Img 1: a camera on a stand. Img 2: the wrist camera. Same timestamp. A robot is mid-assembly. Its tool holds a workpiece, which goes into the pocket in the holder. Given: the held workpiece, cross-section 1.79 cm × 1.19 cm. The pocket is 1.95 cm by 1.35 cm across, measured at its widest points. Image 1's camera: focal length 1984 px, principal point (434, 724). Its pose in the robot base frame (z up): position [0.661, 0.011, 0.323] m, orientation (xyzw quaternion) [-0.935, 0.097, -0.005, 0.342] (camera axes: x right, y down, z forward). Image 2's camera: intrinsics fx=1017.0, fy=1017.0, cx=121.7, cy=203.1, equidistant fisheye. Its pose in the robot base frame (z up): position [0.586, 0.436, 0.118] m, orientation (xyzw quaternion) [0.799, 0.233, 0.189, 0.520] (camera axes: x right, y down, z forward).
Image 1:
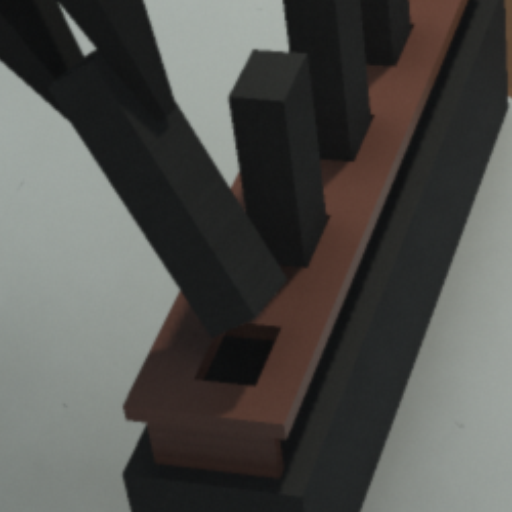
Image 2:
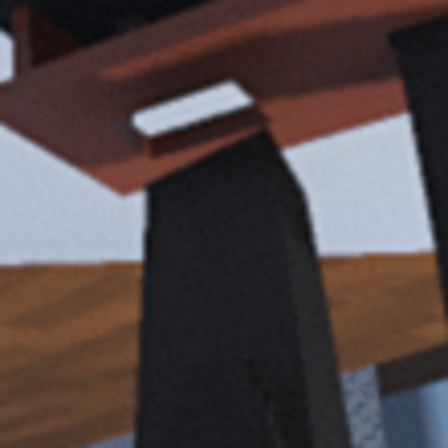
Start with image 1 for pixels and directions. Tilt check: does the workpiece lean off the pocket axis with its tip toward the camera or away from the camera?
toward
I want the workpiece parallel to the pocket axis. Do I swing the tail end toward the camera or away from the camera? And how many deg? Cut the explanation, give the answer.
toward, 25°
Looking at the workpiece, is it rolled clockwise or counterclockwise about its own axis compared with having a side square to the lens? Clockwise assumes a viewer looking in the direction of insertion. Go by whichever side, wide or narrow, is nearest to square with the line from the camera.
clockwise
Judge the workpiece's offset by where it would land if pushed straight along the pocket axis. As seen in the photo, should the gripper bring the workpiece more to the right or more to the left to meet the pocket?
It should bring it more to the left.
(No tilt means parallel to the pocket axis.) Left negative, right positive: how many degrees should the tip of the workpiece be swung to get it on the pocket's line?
-23°
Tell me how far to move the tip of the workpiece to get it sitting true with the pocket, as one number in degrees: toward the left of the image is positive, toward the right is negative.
23°
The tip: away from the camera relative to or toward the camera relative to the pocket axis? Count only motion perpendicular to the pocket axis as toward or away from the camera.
away
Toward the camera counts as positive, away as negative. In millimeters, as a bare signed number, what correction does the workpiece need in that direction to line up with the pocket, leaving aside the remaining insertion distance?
1.9
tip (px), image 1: (250, 309)
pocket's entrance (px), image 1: (238, 352)
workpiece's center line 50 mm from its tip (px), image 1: (112, 94)
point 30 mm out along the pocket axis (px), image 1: (218, 234)
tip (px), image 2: (226, 188)
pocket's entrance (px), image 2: (188, 124)
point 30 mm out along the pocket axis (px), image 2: (209, 339)
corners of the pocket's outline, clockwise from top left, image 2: (101, 126), (232, 82), (274, 122), (151, 160)
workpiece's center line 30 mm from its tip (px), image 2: (238, 338)
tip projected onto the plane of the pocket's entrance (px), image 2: (219, 125)
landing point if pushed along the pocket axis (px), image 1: (255, 344)
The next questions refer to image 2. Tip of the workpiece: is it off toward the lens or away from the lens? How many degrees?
Away from the lens, 34°
